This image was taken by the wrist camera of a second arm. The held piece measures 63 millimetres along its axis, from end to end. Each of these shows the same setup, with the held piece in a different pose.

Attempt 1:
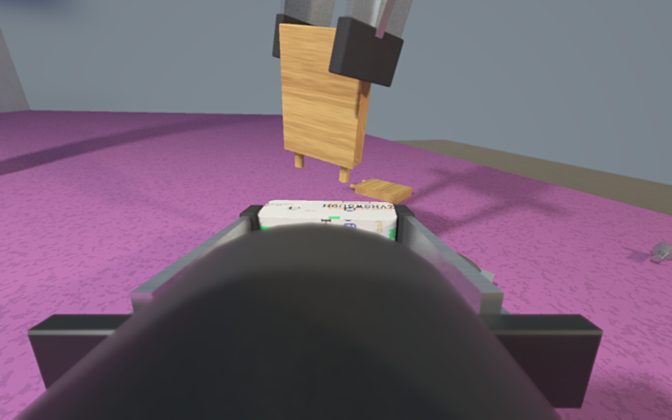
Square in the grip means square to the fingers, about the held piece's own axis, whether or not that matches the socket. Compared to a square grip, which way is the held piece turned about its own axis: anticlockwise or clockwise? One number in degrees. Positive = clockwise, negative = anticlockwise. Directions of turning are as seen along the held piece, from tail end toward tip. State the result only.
-25
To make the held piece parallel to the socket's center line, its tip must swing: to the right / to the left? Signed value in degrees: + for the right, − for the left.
+4
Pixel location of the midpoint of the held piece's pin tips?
(320, 173)

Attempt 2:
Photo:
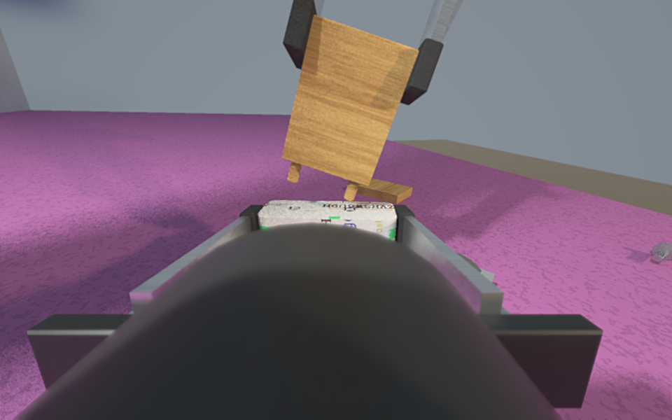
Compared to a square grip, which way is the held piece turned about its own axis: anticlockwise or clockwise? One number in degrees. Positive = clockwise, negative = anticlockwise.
0
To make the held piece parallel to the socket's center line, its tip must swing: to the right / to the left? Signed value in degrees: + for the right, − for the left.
+18
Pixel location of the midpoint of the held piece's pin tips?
(320, 190)

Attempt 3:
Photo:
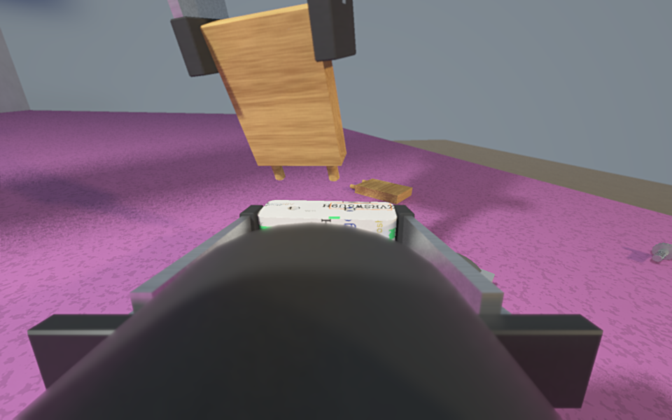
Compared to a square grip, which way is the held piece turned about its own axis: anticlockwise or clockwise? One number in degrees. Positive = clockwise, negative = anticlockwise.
0
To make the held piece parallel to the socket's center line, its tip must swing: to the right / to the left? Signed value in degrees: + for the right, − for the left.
-10
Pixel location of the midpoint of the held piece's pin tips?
(306, 178)

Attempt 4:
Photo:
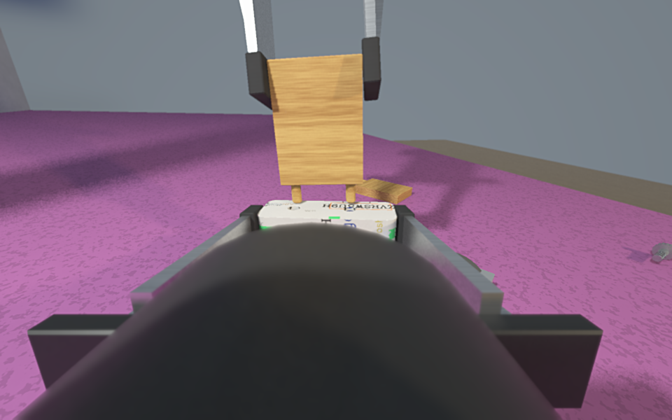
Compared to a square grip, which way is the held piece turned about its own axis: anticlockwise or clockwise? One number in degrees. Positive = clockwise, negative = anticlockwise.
0
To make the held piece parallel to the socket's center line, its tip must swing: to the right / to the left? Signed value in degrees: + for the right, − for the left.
-1
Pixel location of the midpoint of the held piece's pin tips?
(323, 201)
